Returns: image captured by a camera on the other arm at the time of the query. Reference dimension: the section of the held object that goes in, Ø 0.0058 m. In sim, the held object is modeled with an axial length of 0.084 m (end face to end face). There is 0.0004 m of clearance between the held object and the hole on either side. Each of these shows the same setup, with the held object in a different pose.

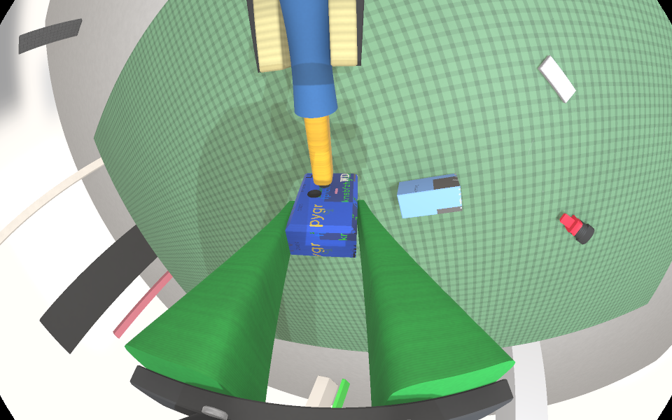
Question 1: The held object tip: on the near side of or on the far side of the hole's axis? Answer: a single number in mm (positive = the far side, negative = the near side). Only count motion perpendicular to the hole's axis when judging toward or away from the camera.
6.2

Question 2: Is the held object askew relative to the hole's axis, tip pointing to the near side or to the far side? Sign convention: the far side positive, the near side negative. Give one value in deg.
11

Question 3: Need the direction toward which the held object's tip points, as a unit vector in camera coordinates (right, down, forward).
[0.05, 0.64, 0.77]

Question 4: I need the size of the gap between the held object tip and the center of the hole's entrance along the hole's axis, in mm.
0.7

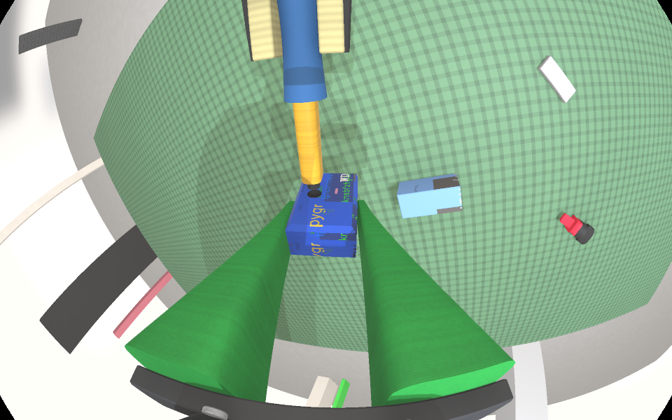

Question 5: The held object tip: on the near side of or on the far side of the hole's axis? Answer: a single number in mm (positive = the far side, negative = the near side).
0.0

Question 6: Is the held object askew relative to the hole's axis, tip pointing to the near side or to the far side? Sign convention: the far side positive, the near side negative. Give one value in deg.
0

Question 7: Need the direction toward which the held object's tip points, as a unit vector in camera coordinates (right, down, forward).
[0.03, 0.78, 0.62]

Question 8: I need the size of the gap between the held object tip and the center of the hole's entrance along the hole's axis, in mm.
3.8

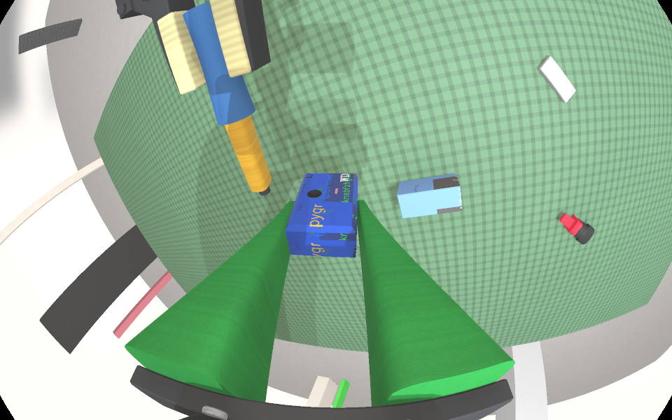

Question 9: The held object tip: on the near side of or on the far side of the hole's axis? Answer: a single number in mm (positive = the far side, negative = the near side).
8.3

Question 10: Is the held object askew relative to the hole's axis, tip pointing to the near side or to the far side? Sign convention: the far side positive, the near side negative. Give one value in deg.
4

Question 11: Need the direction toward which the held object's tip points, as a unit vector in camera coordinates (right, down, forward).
[0.13, 0.71, 0.69]

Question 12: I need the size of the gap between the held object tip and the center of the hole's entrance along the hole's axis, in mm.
0.5

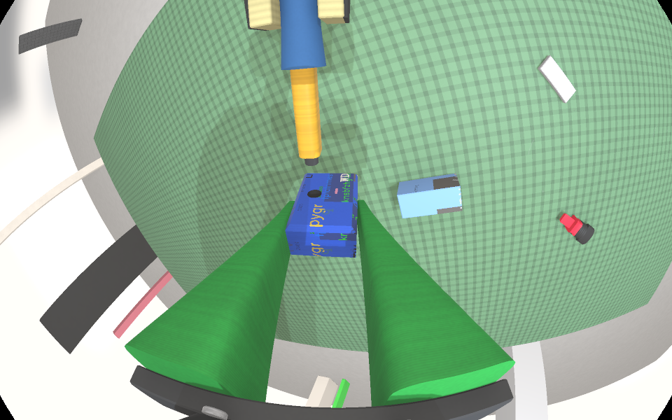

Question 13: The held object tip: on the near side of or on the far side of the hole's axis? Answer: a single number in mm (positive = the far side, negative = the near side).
0.0

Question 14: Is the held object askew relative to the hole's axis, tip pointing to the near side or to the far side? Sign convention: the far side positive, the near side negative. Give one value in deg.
0

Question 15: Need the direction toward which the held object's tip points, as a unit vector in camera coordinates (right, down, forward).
[0.03, 0.78, 0.62]

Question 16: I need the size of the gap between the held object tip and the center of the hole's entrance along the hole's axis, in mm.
15.6

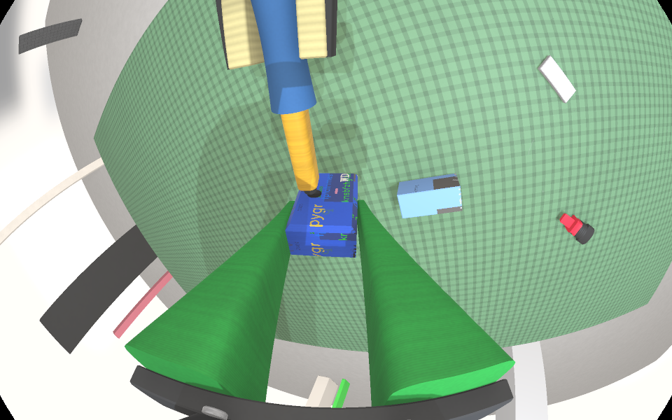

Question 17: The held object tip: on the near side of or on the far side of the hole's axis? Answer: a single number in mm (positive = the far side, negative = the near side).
-1.8

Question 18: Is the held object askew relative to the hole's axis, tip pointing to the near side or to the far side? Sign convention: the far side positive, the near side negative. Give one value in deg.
6

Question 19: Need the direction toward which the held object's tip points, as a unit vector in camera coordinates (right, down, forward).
[0.09, 0.71, 0.70]

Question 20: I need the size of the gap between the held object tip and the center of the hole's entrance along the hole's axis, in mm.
3.1

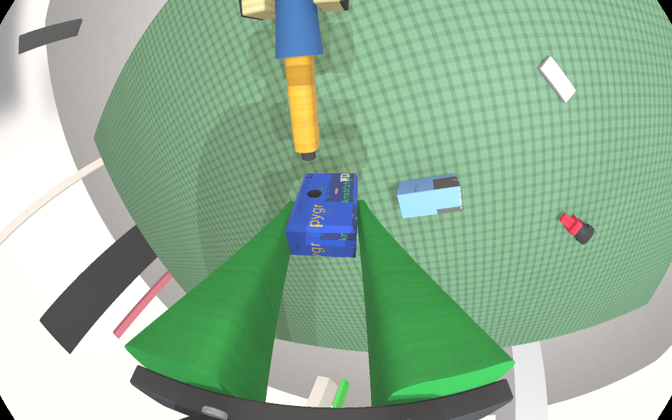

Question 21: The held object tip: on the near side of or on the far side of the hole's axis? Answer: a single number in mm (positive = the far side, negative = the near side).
-4.1

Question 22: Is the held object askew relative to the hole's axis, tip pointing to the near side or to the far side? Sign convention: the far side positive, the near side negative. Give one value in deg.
0

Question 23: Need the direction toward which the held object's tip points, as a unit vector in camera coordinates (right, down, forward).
[0.04, 0.78, 0.62]

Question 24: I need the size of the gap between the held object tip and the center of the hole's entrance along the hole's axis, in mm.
20.1

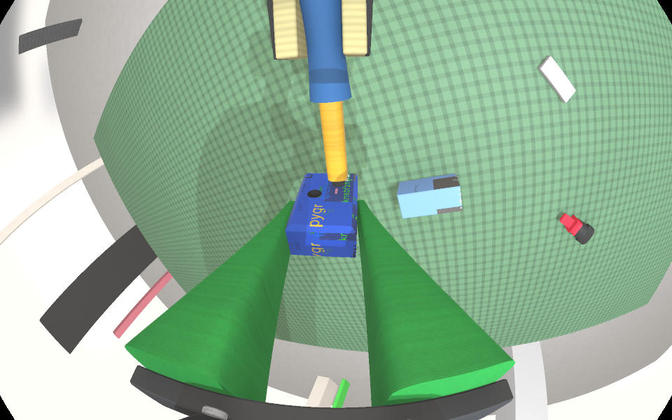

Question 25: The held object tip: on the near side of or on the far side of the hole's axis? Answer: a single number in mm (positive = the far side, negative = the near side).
2.7

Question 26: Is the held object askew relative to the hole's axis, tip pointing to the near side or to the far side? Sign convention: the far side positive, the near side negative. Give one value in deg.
0

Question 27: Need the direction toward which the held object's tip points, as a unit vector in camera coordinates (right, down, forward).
[0.08, 0.78, 0.62]

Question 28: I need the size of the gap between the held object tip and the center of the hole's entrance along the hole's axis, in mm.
2.6

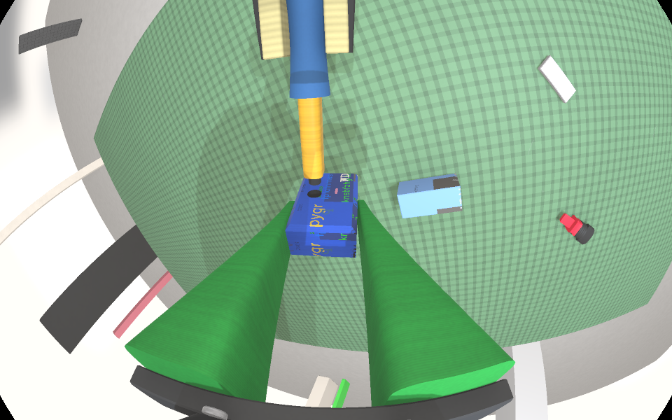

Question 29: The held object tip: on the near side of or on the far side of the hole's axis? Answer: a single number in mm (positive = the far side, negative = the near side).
3.5

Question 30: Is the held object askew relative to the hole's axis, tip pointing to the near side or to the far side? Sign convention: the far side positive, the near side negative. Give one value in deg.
-3

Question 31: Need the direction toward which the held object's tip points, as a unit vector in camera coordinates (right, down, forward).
[0.01, 0.81, 0.58]

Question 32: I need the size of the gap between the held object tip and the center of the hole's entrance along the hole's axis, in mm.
3.7
